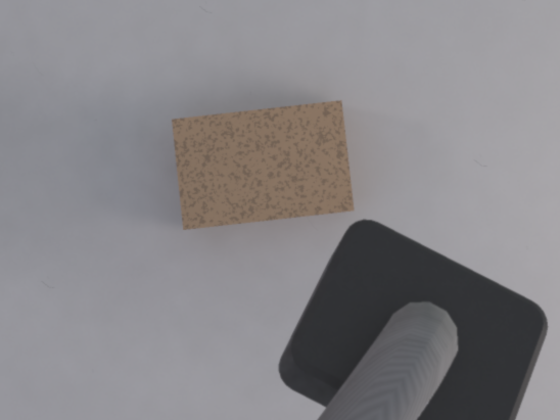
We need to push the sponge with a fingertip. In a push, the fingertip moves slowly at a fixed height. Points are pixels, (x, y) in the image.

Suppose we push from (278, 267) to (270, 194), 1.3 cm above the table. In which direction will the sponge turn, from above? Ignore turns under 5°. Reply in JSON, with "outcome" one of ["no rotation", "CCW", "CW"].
{"outcome": "no rotation"}
